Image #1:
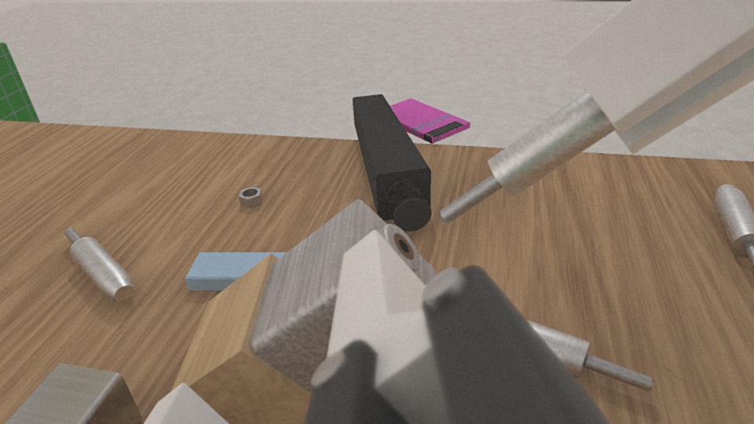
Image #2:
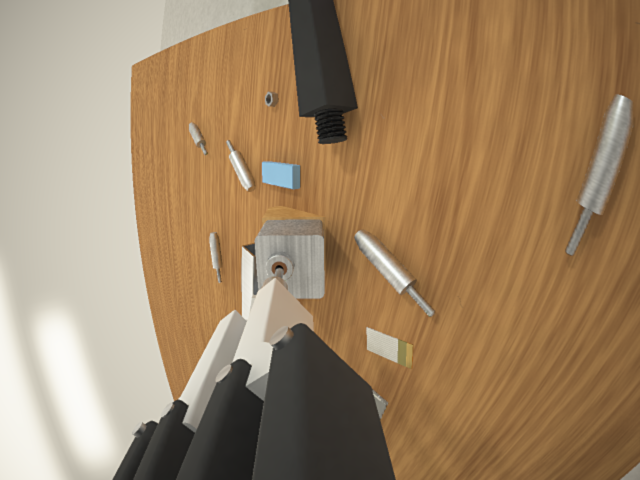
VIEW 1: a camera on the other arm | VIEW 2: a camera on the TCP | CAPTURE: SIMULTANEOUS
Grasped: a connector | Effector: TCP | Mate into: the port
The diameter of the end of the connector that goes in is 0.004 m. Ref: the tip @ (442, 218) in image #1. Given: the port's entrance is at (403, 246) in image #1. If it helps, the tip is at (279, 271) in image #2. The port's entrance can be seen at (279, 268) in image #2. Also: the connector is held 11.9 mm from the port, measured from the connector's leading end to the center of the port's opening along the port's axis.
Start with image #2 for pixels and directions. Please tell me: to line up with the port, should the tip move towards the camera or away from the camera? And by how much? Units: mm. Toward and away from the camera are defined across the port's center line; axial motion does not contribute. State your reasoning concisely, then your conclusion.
Image #2: tip at (279, 271), port at (279, 268)
Image #1: tip at (442, 218), port at (403, 246)
Let g be the gap along the axis, d the offset away from image #2's camera, and s the offset to the right in image #2
s ≈ 0.6 mm
In image #2 it looks 1.2 mm out along the axis: 0.39 g + 0.92 d = 1.2
In image #1 it looks 12.4 mm out along the axis: 0.92 g - 0.38 d + 0.09 s = 12.4
Solving: g = 11.9 mm, d = -3.7 mm
So: Away, 3.7 mm
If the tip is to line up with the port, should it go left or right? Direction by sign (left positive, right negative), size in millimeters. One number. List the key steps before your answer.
Tip at (279, 271), port at (279, 268)
Gap along the axis ≈ 11.9 mm
Pushed straight in, it lands at (282, 262)
Its miss has a component of 1.1 px right
Scale that way ≈ 1.98 px/mm
Offset = 1.1 / 1.98 = 0.6 mm
So: 0.6
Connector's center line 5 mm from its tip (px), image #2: (278, 275)
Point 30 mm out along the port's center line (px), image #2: (271, 295)
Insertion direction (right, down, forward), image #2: [0.00, -0.28, 0.96]
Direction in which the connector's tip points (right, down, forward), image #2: [0.00, -0.28, 0.96]
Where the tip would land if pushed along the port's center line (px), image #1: (407, 242)
